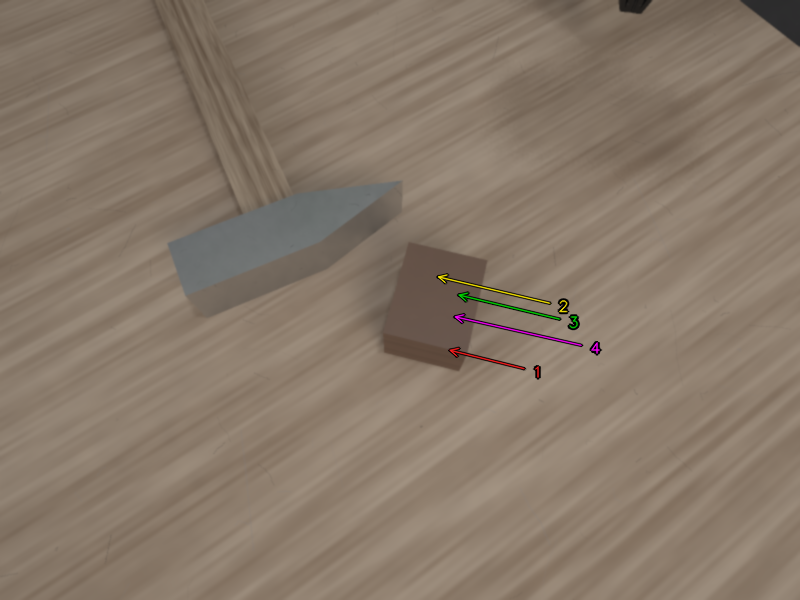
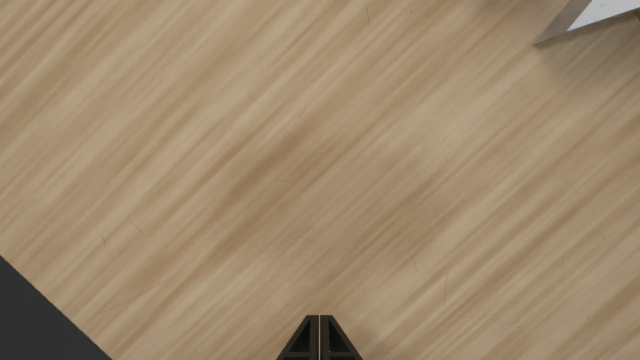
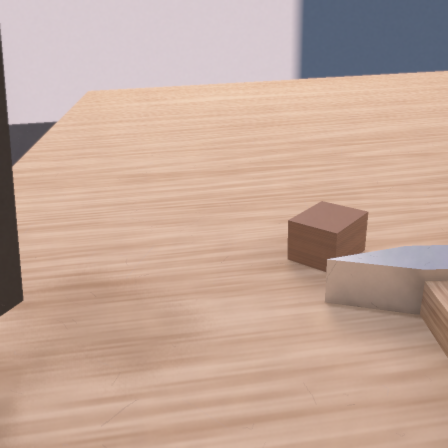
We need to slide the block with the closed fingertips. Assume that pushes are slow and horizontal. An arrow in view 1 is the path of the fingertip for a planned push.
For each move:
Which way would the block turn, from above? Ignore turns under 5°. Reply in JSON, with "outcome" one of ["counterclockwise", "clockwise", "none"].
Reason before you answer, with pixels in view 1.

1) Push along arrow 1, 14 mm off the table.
Center of mass: (434, 307)
Path: (524, 368) to (450, 350)
Looking along the push, its line passes 14 mm left of the center of mass.
Pushing on the left turns it clockwise.
Answer: {"outcome": "clockwise"}
